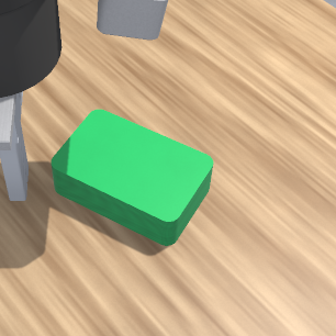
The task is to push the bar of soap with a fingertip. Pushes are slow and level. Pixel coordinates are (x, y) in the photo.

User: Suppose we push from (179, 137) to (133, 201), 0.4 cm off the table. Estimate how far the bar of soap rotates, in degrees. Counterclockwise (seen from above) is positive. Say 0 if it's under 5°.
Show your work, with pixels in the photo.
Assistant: In the photo, it goes mostly down.
The center of mass is at (131, 174). Projected to the push's height, it's at (131, 182).
The push's line passes right of the center of mass.
Pushing down, right of the center of mass, turns it clockwise.
Answer: -43
